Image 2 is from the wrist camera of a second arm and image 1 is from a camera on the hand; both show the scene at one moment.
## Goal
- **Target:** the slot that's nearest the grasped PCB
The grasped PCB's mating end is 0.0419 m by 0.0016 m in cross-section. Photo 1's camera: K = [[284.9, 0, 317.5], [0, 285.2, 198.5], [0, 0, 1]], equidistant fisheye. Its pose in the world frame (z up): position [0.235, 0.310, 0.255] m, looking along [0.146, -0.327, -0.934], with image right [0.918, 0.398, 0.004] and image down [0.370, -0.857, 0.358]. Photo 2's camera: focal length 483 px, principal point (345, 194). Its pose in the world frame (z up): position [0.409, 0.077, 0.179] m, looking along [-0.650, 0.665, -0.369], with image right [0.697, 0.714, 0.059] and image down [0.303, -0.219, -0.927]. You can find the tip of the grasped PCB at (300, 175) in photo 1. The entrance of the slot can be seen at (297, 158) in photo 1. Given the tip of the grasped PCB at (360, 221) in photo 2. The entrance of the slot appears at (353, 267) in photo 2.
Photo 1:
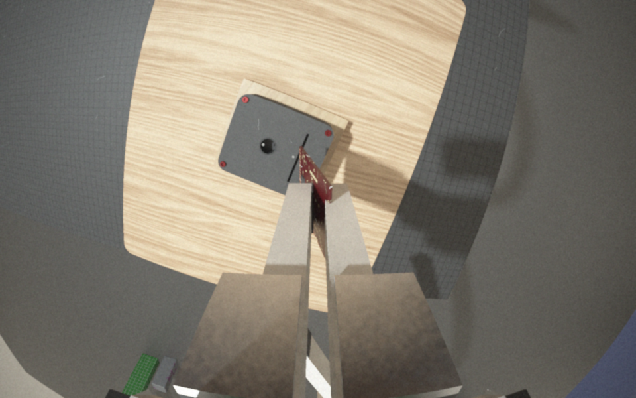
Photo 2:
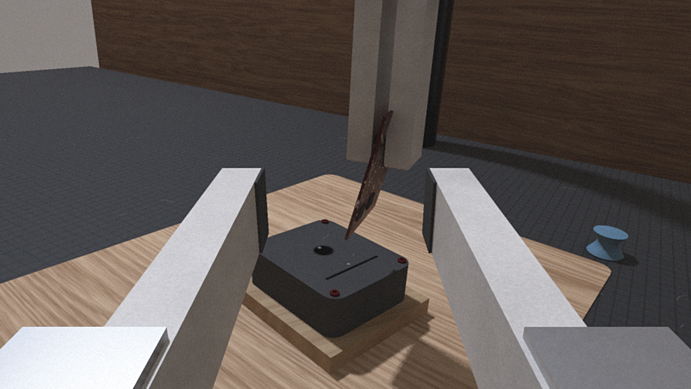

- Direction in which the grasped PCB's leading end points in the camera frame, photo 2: [-0.25, 0.82, 0.51]
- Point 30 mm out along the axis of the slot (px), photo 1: (295, 168)
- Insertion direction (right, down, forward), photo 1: [0.00, -0.36, 0.93]
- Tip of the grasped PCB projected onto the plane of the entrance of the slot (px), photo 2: (356, 272)
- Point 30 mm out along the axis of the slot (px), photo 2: (356, 220)
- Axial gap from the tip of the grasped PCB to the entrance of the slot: 32 mm
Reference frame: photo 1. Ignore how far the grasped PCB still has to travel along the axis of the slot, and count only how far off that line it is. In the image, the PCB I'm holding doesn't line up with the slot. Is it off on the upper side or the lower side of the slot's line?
lower
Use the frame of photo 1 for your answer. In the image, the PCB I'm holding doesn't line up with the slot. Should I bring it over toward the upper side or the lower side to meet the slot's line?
upper
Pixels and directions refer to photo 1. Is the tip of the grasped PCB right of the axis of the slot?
Yes
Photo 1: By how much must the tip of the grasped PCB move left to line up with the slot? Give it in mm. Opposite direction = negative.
4
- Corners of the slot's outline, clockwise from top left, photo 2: (324, 278), (376, 255), (378, 256), (327, 280)
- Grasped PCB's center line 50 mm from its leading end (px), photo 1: (318, 208)
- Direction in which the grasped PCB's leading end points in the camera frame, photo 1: [-0.24, -0.42, 0.87]
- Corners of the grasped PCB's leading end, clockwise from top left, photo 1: (299, 146), (301, 146), (302, 202), (300, 202)
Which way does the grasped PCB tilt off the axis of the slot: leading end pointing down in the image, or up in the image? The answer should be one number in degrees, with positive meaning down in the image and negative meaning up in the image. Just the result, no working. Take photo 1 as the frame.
-5
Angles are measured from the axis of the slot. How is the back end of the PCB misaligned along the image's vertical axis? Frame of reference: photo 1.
Tilted down
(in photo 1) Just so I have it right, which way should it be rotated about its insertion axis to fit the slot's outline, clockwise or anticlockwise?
Clockwise
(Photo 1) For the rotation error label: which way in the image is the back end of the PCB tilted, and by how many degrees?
Right, 14°
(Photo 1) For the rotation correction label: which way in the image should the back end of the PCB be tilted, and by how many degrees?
Left, 14°
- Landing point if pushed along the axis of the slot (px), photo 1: (303, 164)
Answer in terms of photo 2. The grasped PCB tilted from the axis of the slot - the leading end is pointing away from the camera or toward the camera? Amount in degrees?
Away, 9°
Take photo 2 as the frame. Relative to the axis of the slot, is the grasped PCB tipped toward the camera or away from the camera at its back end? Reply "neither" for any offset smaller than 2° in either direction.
Toward
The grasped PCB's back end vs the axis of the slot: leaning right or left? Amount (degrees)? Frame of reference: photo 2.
Right, 12°
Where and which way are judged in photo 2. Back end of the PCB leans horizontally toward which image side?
Right
